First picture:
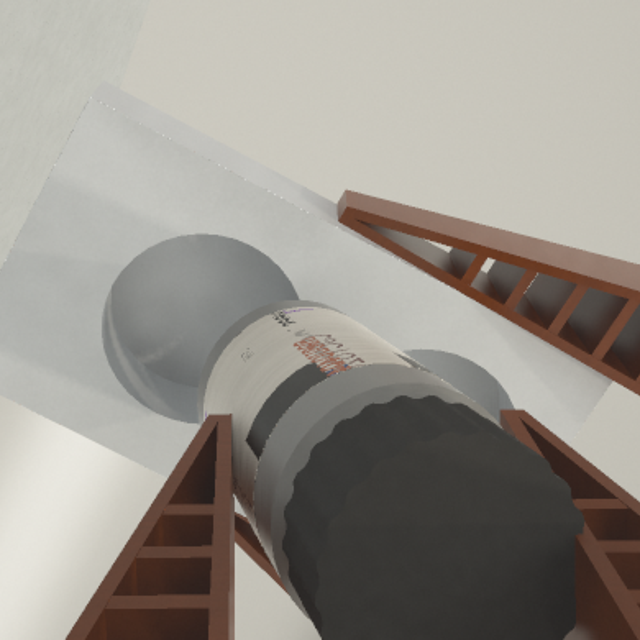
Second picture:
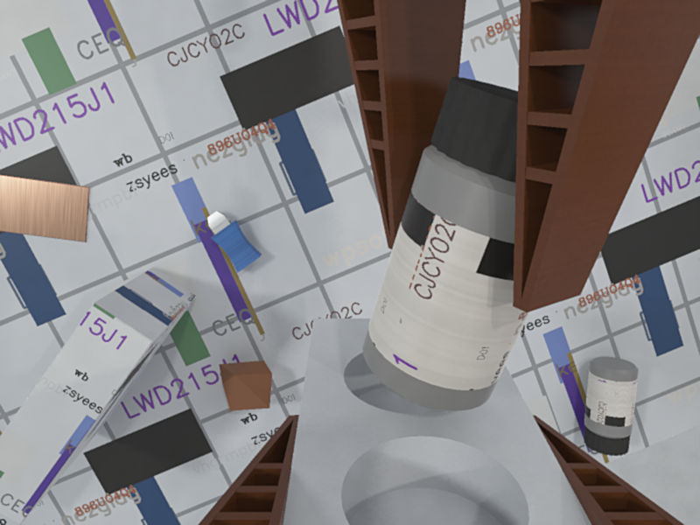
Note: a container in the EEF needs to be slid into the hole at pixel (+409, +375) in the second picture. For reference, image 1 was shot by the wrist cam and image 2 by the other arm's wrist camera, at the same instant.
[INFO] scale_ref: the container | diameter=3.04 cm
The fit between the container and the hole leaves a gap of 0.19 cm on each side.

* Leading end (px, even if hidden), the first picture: (289, 392)
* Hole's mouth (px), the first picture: (202, 331)
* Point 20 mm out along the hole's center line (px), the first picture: (198, 384)
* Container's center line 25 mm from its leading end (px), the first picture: (339, 446)
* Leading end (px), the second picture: (424, 370)
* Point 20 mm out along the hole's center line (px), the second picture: (412, 304)
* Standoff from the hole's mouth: 10 mm
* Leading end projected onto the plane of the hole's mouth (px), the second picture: (422, 409)
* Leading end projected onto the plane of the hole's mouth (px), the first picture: (286, 363)

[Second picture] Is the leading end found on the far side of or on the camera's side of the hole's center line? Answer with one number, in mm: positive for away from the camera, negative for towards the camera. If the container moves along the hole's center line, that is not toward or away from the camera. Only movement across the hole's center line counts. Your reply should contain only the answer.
-15

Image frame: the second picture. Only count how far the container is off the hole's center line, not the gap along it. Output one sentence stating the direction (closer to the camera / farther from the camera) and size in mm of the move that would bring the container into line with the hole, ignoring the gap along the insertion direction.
Move it 15 mm farther from the camera.

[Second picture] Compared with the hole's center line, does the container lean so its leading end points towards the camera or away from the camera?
Away

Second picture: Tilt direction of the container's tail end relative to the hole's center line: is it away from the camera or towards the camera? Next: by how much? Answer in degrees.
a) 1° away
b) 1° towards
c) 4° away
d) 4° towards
d

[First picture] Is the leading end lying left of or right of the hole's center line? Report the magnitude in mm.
14 mm right

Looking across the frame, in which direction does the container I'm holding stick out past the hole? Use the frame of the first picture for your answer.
To the right.

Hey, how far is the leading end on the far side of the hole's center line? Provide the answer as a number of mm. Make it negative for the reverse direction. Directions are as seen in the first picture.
6

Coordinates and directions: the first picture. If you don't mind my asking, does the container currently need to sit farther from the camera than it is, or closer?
closer
